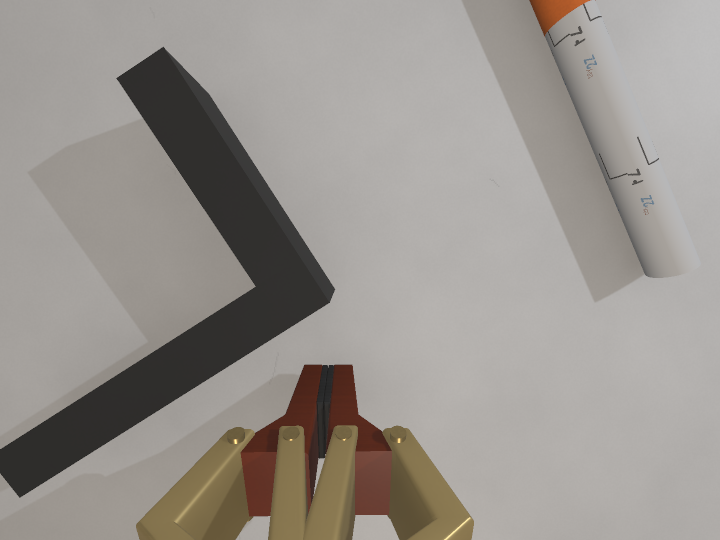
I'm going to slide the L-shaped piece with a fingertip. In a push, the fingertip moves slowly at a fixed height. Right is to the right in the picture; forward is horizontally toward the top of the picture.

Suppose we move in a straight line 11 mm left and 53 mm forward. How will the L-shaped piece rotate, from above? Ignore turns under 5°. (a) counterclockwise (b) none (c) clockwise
a
